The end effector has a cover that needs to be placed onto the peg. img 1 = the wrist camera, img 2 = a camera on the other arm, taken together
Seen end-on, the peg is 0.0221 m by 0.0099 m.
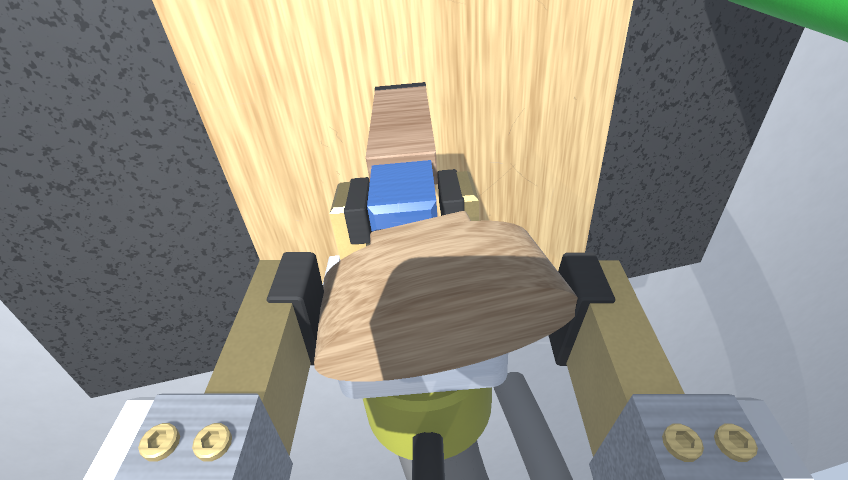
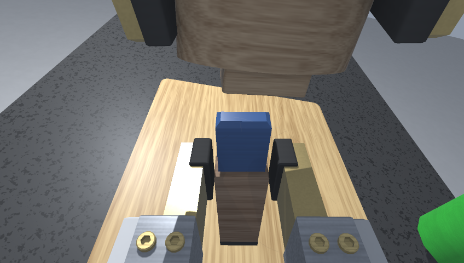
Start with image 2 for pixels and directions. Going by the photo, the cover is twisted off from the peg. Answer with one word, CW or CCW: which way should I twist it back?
CW

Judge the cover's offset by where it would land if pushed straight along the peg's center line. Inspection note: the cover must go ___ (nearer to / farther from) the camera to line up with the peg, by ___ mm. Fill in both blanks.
Nearer to, 0.7 mm

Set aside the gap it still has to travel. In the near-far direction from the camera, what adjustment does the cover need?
Move it nearer the camera.

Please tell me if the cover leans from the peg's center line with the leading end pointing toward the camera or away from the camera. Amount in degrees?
Toward, 9 degrees

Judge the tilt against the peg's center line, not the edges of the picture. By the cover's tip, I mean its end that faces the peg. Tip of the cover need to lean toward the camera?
No

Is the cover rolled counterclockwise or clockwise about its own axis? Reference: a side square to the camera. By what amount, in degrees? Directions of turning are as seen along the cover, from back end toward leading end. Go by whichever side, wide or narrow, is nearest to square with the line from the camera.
Counterclockwise, 15 degrees

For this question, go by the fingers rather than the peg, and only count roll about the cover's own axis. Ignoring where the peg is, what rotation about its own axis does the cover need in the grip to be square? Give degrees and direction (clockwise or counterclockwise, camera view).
11° clockwise

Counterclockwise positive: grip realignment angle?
-11°

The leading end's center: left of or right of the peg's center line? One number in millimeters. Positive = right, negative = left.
5.7

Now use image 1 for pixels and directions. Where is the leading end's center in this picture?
(423, 244)

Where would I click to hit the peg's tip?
(403, 219)

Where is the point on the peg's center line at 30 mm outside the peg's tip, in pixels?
(404, 283)

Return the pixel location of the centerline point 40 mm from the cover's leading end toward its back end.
(449, 335)

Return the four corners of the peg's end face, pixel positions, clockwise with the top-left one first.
(374, 214), (430, 209), (432, 224), (376, 229)

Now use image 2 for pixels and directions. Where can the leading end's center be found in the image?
(260, 85)

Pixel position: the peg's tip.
(243, 116)

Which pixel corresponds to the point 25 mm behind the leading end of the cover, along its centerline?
(275, 7)

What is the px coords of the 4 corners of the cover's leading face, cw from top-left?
(219, 74), (291, 78), (305, 98), (222, 93)

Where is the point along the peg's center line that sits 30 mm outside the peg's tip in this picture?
(246, 42)

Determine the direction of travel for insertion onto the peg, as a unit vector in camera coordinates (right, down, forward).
[0.00, 0.72, 0.69]

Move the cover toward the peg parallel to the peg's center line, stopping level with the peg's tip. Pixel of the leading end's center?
(257, 116)

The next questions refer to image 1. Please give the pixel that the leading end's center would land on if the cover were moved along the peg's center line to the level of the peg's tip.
(421, 217)
